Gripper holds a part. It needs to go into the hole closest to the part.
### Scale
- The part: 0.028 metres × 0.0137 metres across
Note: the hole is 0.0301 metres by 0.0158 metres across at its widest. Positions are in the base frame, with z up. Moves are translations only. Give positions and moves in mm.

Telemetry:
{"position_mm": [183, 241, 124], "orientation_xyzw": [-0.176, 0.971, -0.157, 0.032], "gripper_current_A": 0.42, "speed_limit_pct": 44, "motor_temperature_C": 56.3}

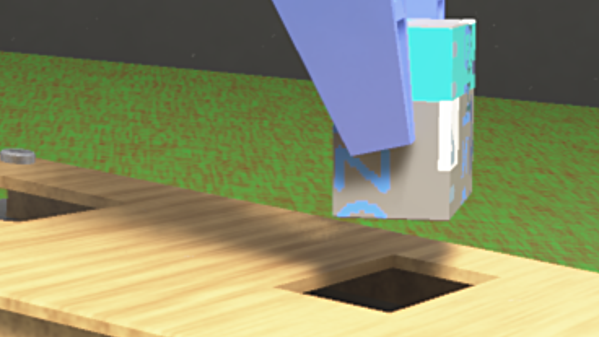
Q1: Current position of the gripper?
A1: [183, 241, 124]

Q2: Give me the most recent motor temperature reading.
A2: 56.3 C

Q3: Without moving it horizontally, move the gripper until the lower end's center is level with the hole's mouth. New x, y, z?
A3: [183, 241, 115]
